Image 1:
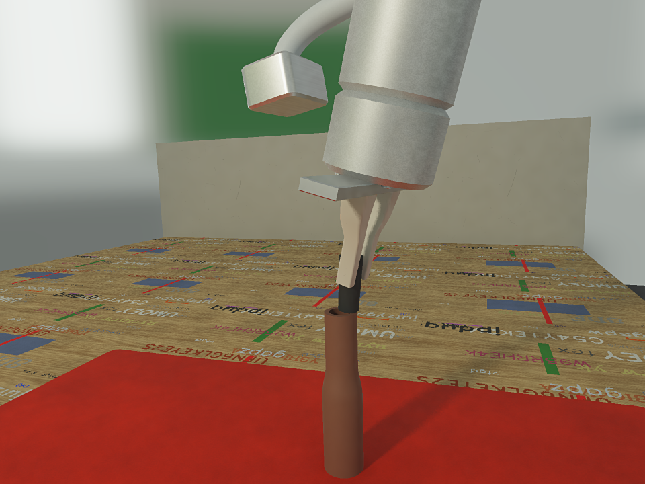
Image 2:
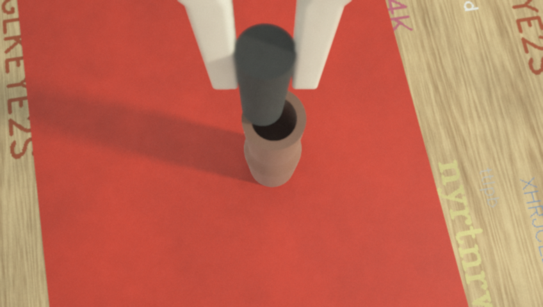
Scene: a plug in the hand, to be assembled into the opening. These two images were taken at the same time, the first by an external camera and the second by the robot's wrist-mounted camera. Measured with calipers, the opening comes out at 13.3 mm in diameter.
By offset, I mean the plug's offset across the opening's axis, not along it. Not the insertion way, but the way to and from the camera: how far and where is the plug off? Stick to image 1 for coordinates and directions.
1.5 mm too far from the camera
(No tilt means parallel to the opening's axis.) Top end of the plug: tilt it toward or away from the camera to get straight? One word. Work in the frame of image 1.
away
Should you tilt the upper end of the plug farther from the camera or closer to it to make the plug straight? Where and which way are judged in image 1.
farther
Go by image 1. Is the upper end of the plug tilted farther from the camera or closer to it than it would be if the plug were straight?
closer
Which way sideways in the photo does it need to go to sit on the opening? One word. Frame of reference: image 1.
left
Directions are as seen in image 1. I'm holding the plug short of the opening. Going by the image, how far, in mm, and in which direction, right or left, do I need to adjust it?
4.5 mm, left
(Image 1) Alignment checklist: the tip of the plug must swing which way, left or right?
right
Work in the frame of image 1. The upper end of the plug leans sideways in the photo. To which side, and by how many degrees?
Right, 4°
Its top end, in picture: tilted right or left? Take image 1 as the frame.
right
